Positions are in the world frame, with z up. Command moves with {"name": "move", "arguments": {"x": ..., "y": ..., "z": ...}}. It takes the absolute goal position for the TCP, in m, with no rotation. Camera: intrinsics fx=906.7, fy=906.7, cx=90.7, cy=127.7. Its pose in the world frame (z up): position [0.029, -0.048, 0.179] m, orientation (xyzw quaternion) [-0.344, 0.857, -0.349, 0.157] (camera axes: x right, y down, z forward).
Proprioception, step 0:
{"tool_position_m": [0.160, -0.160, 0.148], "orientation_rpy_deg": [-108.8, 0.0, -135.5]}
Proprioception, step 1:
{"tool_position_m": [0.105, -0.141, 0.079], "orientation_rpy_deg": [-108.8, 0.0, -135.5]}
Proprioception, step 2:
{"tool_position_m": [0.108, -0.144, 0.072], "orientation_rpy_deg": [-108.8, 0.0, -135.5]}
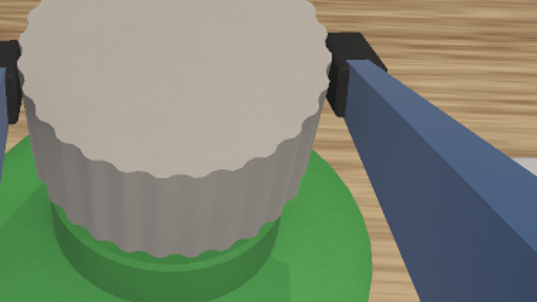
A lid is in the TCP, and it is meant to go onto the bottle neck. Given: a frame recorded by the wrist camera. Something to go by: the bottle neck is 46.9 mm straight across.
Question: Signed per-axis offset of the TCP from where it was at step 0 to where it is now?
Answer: [-0.052, 0.016, -0.076]
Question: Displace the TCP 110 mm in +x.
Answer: {"name": "move", "arguments": {"x": 0.218, "y": -0.144, "z": 0.072}}
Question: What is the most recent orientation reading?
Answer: [-108.8, 0.0, -135.5]
